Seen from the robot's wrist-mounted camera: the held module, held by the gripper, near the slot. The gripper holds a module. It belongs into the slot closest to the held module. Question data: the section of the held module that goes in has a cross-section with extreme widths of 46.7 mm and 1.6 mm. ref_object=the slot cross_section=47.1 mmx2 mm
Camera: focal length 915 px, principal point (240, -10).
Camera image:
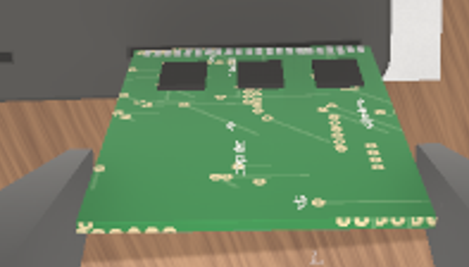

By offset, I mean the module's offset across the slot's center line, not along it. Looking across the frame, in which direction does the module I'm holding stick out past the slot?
To the right.
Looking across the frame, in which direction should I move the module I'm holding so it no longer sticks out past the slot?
To the left.
